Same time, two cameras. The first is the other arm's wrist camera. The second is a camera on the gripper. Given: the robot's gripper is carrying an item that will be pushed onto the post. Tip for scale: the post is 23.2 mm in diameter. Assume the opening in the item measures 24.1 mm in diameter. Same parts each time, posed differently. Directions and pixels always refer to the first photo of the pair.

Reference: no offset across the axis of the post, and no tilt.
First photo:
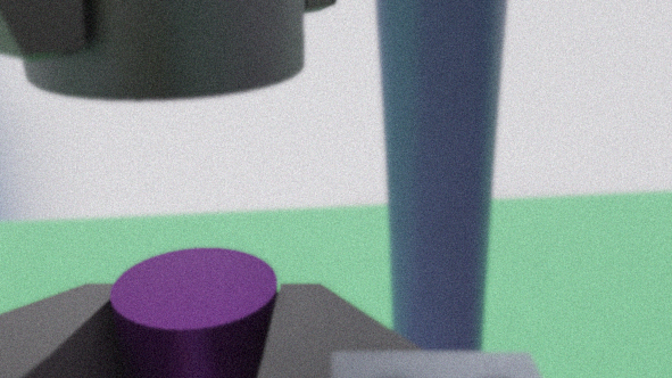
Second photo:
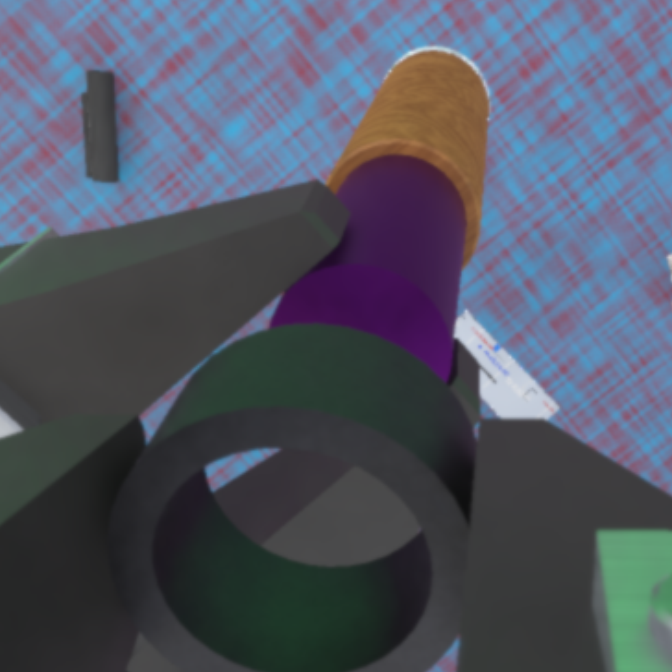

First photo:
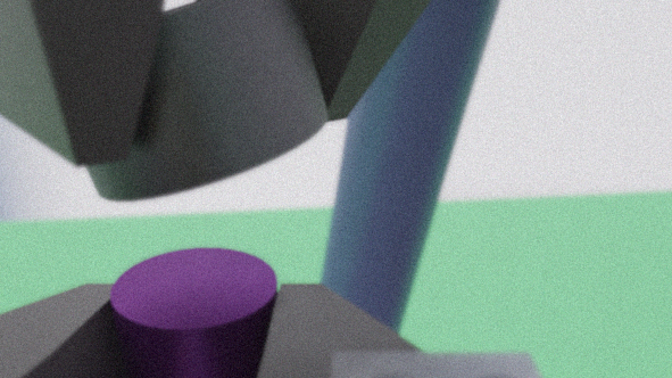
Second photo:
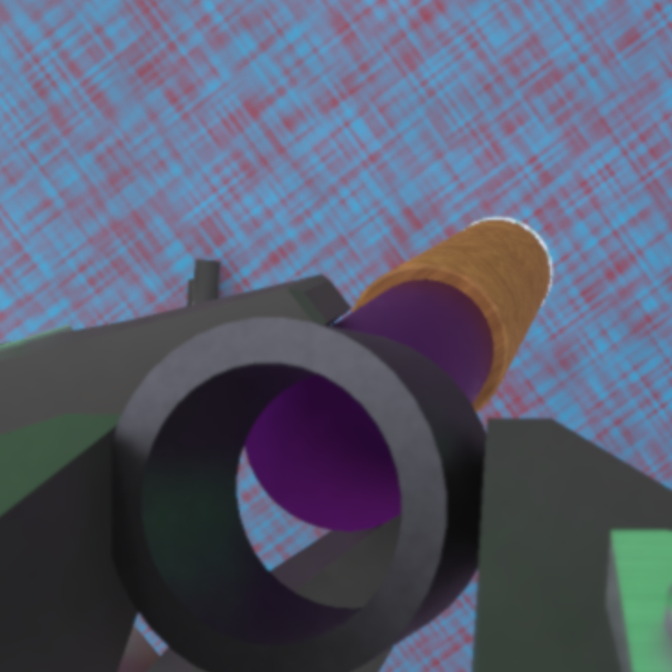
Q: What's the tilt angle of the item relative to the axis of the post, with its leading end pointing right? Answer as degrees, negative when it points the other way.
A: 15
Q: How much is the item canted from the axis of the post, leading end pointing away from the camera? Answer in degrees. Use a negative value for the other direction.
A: -6
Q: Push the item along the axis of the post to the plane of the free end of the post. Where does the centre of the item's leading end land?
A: x=223, y=268

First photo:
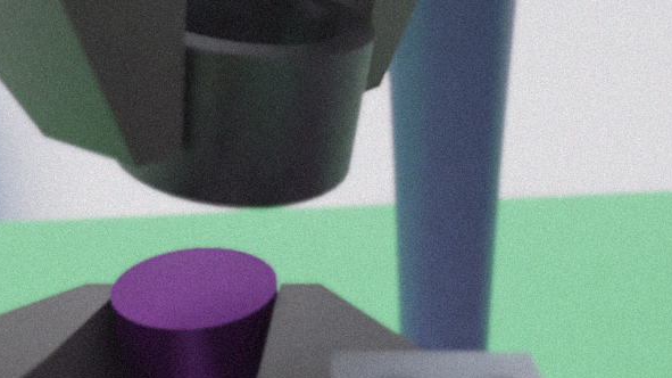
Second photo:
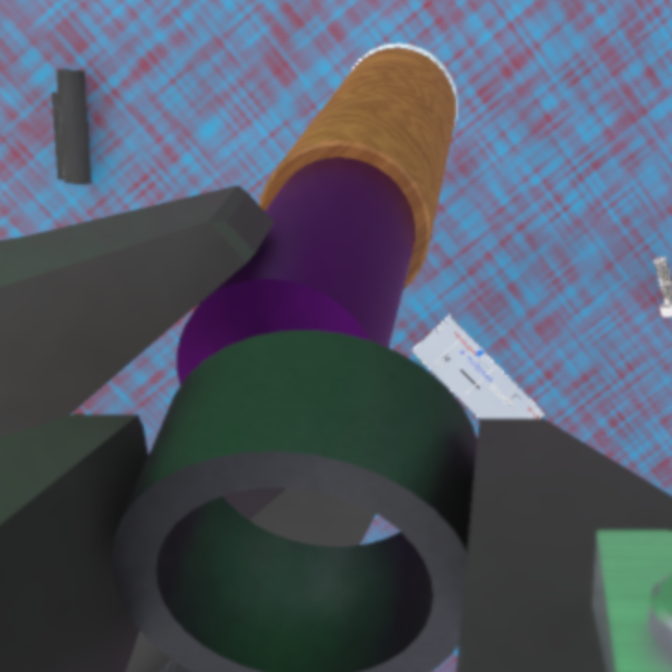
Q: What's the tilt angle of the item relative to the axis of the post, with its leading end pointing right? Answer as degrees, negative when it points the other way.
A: -7
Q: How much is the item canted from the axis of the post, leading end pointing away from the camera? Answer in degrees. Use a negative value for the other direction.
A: 8
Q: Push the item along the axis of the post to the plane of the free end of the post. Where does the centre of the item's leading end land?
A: x=241, y=265

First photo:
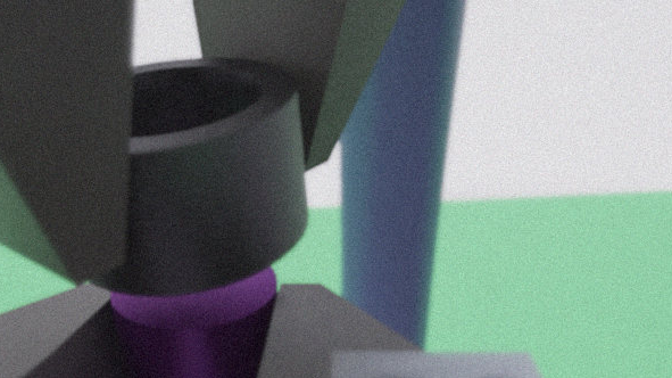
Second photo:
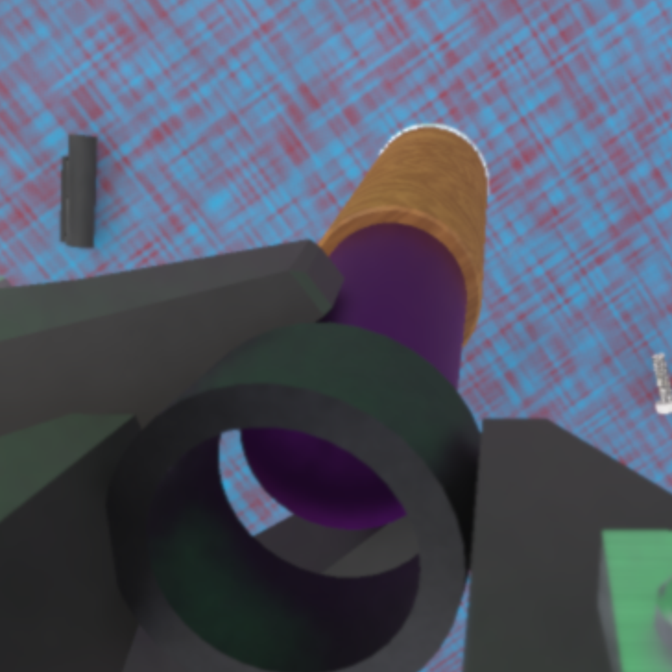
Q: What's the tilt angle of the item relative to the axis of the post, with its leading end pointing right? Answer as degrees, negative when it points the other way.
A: 5
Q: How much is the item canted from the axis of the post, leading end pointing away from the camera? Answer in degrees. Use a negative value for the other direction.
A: 4
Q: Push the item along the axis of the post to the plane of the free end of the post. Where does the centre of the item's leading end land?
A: x=197, y=284
